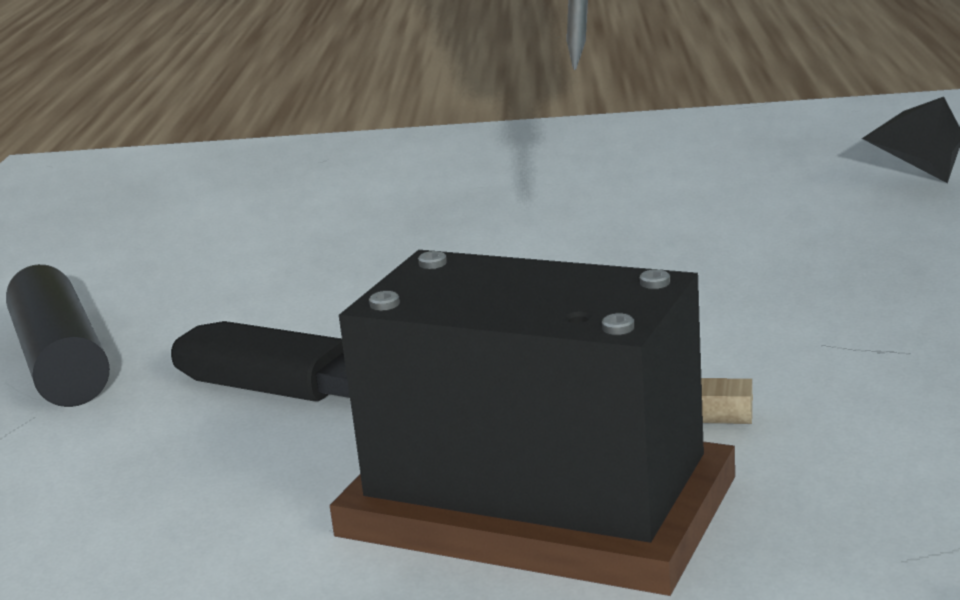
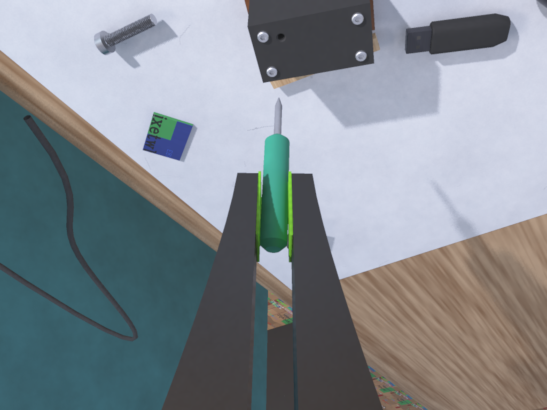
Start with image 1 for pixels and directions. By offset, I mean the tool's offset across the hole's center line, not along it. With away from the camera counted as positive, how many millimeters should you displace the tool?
-1.2 mm
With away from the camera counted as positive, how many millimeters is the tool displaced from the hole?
1.2 mm
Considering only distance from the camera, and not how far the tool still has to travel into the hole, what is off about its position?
It is too far from the camera
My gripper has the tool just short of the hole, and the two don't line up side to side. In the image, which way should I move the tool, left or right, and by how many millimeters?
Left, 1.9 mm
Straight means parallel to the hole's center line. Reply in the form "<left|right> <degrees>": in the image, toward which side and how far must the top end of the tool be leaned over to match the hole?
left 7
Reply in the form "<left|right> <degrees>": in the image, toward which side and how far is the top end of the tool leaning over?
right 7
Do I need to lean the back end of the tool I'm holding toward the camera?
Yes.
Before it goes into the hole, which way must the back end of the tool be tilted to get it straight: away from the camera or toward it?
The back end must be tilted 7° toward the camera.
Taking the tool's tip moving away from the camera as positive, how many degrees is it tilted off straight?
-7°
